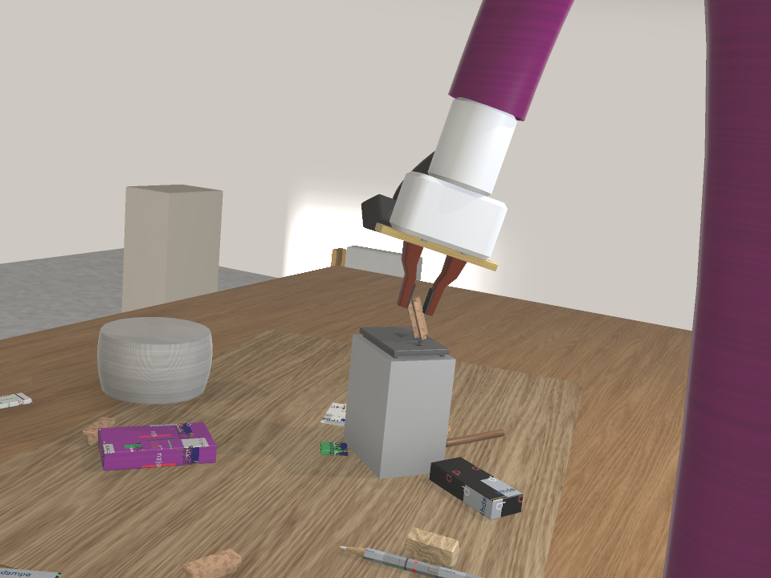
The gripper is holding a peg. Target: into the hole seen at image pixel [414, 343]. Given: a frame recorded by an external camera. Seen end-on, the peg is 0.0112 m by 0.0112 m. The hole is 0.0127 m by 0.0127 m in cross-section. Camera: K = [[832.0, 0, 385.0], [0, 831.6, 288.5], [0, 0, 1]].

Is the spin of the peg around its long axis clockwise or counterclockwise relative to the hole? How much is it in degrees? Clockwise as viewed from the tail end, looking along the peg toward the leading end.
Hard to tell from this view: somewhere between 32.0 deg clockwise and 1.0 deg counterclockwise. A closer look or another angle would help.
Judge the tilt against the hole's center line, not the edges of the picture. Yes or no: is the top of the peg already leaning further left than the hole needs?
yes
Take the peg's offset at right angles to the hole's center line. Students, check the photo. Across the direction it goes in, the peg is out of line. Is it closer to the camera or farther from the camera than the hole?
Farther
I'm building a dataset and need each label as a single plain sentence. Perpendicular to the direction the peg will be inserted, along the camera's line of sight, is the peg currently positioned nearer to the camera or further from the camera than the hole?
It is positioned further from the camera.
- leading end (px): (422, 337)
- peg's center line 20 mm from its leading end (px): (417, 314)
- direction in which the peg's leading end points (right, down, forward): [0.22, 0.92, 0.33]
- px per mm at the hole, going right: 1.3
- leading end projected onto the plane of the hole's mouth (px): (422, 339)
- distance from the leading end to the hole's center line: 14.7 mm
